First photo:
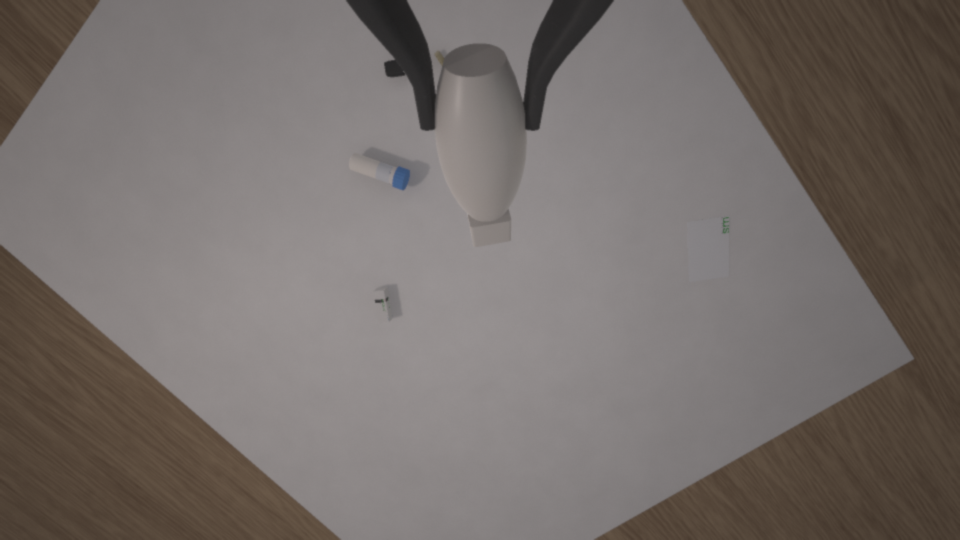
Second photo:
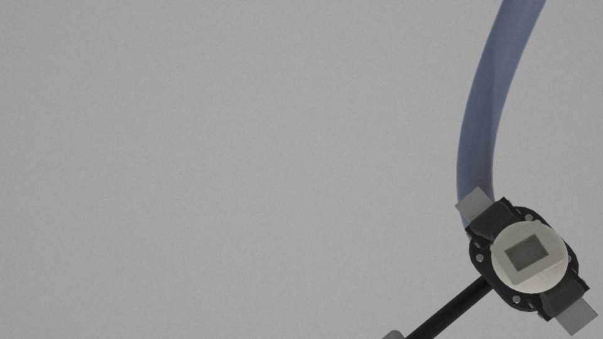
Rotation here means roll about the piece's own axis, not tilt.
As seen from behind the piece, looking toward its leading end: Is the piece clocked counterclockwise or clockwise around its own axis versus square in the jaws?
Counterclockwise
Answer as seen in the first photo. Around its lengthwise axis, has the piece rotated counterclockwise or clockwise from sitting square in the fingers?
Counterclockwise
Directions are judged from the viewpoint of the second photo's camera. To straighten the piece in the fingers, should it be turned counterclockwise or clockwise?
Counterclockwise
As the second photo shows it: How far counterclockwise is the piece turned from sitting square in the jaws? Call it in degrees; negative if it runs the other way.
-9.3
